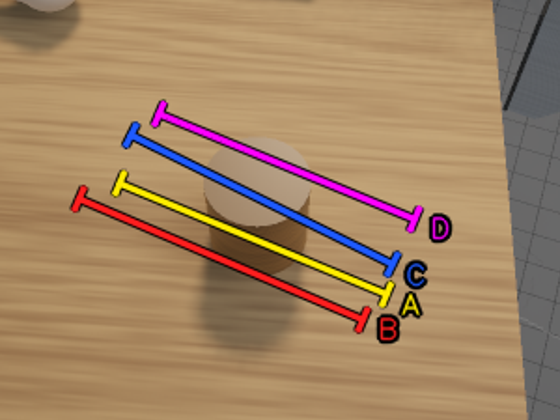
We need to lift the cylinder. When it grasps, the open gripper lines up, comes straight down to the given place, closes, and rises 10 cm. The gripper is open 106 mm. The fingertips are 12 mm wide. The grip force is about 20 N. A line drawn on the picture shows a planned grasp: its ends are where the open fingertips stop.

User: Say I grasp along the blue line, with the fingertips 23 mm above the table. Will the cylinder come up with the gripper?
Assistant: Yes.
